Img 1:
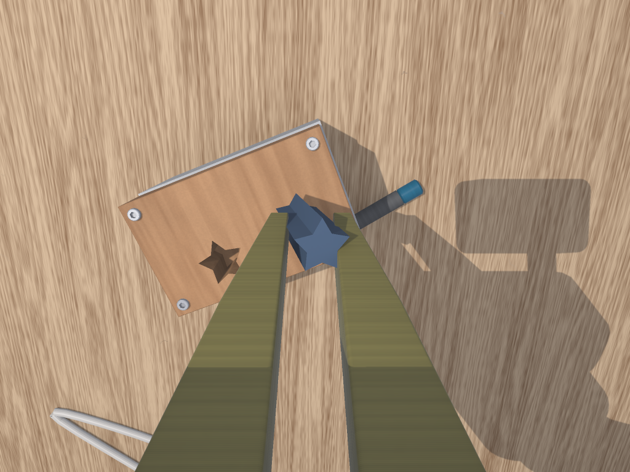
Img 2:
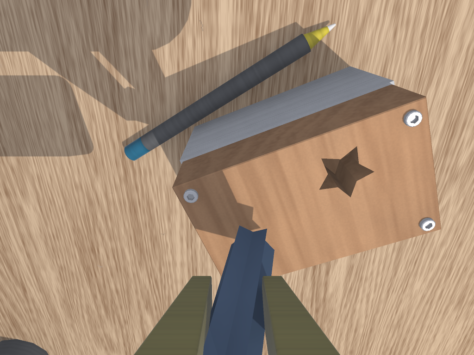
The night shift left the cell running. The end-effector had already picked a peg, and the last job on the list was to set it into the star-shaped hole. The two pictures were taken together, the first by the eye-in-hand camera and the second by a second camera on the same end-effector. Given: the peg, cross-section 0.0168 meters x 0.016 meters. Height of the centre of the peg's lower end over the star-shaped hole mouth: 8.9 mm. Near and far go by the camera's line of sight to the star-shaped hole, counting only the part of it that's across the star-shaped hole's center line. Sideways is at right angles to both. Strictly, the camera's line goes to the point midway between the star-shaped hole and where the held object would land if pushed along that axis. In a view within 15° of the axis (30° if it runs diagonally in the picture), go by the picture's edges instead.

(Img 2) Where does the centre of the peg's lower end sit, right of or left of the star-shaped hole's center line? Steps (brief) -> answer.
Tip at (252, 241), star-shaped hole at (344, 173)
Gap along the axis ≈ 8.9 mm
Pushed straight in, it lands at (251, 227)
Its miss has a component of 105.0 px left
Scale that way ≈ 2.6 px/mm
Offset = 105.0 / 2.6 = 40.4 mm
=> Left

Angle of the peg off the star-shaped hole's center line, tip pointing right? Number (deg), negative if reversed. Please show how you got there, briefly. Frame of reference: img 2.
Tip at (252, 241)
30 mm back along its center line: (238, 308)
If it were straight, that would be at (257, 306)
The difference has a component of 19.2 px left
At about 3.31 px/mm, that's 19.2 / 3.31 = 5.8 mm
Its rear end leans asin(5.8 / 30) = 11° that way, so its tip points right
=> 11

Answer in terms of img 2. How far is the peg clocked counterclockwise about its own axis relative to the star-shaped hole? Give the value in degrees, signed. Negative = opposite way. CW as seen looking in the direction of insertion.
-21

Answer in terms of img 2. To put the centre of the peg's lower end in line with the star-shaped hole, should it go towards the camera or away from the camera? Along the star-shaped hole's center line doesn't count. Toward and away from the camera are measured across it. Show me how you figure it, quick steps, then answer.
Img 2: tip at (252, 241), star-shaped hole at (344, 173)
Img 1: tip at (296, 214), star-shaped hole at (222, 262)
Let g be the gap along the axis, d the offset away from img 2's camera, and s the offset to the right in img 2
s ≈ -40.4 mm
In img 2 it looks 2.6 mm out along the axis: 0.52 g + 0.81 d + 0.28 s = 2.6
In img 1 it looks -31.5 mm out along the axis: 0.41 g - 0.57 d + 0.71 s = -31.5
Solving: g = 9.0 mm, d = 11.4 mm
=> Towards
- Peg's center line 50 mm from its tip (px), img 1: (322, 246)
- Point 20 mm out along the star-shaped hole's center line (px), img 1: (212, 280)
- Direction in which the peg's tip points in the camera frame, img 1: [-0.20, -0.25, 0.95]
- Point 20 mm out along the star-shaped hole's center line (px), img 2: (364, 200)
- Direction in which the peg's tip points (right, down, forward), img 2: [0.19, -0.48, 0.86]
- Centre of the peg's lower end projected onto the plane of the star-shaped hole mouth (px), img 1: (296, 209)
